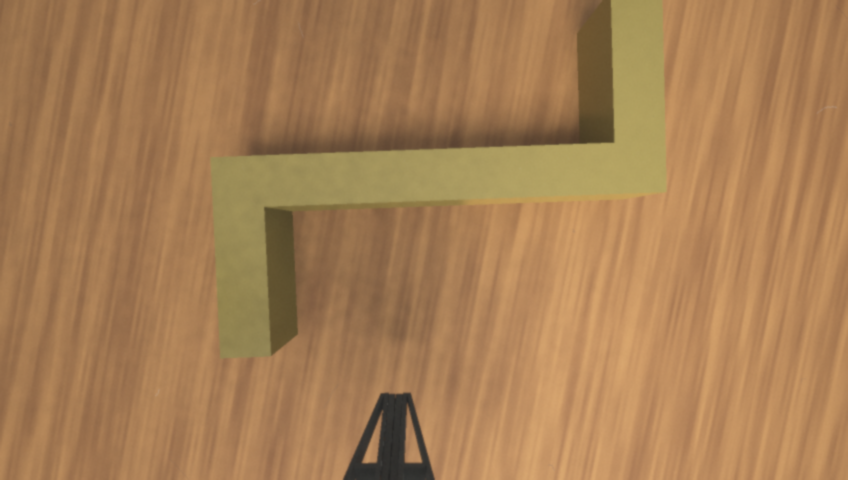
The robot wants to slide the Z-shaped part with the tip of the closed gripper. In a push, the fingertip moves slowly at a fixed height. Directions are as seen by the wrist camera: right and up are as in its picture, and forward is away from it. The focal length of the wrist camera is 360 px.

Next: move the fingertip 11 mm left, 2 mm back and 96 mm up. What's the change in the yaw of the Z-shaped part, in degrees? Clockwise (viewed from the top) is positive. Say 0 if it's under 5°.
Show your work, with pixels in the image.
The push goes from (396, 397) to (364, 131).
In the image, it goes mostly up.
The center of mass is at (437, 180).
The push's line passes left of the center of mass.
Pushing up, left of the center of mass, turns it clockwise.
Answer: 17
